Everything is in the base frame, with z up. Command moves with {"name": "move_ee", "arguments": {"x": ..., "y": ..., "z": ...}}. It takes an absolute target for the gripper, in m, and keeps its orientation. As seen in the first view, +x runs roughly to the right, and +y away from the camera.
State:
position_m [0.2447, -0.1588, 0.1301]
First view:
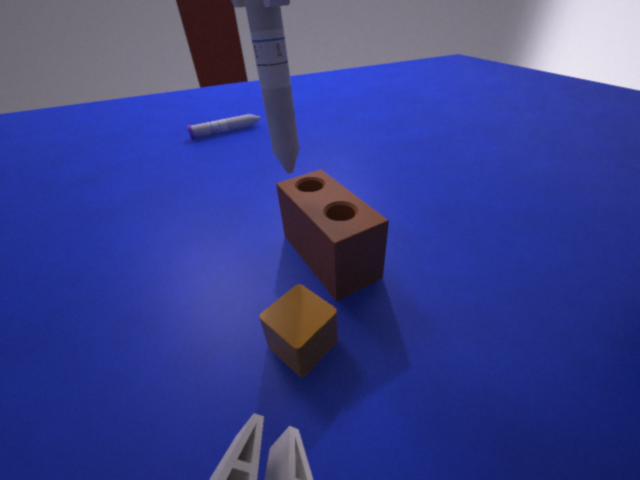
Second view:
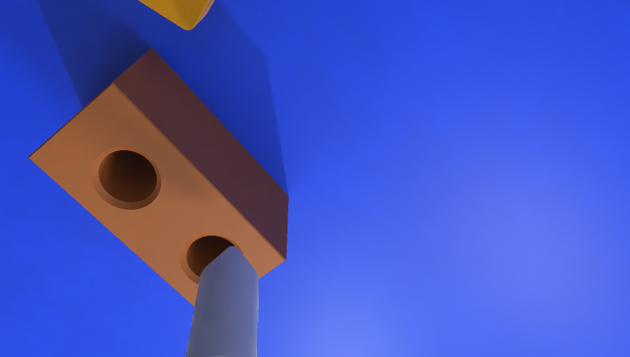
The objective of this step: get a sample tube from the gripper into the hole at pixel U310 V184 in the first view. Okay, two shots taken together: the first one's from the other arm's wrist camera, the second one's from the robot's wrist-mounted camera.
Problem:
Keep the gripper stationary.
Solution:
{"name": "move_ee", "arguments": {"x": 0.2447, "y": -0.1588, "z": 0.1301}}
